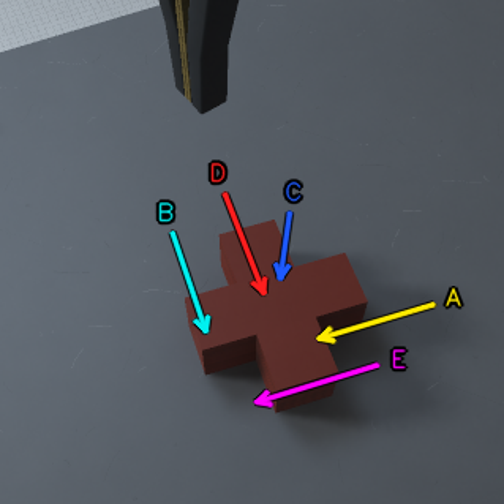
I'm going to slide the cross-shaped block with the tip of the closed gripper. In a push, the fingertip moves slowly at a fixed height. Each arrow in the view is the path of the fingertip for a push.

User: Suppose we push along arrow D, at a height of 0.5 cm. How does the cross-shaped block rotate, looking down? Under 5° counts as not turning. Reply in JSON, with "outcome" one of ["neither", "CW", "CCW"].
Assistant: {"outcome": "neither"}
